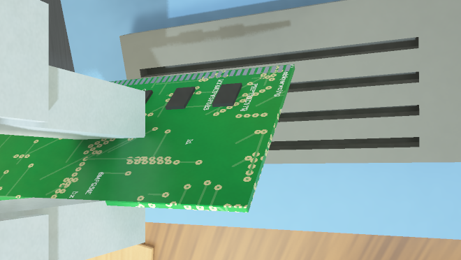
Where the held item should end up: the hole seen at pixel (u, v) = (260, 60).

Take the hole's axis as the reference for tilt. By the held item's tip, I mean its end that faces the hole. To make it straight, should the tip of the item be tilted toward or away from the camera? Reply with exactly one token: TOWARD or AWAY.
AWAY

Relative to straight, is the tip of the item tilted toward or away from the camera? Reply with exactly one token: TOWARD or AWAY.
TOWARD

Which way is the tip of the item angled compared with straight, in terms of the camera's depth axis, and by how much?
Toward the camera, 7°

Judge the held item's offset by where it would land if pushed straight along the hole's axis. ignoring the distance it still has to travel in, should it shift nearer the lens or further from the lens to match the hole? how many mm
nearer the lens, 27.8 mm

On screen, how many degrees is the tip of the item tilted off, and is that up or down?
19°, up

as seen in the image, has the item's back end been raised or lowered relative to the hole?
it's been lowered.
